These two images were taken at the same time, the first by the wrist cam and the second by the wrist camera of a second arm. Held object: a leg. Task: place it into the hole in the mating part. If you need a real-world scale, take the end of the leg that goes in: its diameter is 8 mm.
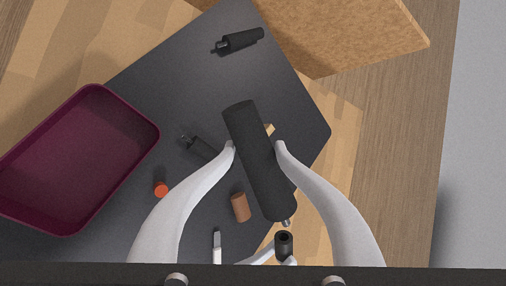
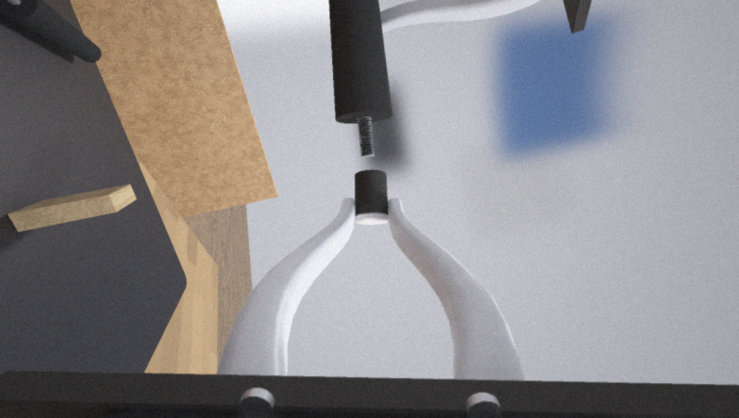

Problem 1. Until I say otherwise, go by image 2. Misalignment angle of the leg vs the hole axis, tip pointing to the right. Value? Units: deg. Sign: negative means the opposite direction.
3

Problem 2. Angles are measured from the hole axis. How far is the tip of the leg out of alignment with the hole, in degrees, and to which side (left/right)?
3 degrees, right

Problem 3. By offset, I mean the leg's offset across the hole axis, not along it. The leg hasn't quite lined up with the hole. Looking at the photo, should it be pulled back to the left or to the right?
It should be pulled back to the right.

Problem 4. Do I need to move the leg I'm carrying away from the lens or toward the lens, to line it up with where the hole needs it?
I need to move it toward the lens.

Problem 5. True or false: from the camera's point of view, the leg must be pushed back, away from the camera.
False

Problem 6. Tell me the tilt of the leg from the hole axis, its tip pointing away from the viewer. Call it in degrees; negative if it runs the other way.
17

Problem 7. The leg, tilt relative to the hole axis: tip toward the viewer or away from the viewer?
away
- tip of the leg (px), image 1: (286, 223)
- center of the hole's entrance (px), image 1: (283, 236)
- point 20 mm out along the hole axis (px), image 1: (283, 219)
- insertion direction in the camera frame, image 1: [0.07, 0.94, 0.35]
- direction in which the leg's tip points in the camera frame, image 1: [0.36, 0.85, 0.38]
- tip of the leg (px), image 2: (367, 156)
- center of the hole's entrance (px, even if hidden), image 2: (370, 174)
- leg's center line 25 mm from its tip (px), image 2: (363, 109)
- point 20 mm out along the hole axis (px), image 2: (369, 138)
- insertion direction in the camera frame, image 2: [0.03, 0.98, -0.21]
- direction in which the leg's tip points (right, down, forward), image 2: [0.09, 0.99, 0.08]
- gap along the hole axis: 11.7 mm
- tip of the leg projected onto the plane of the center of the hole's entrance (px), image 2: (368, 176)
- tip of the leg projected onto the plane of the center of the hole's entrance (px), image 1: (286, 234)
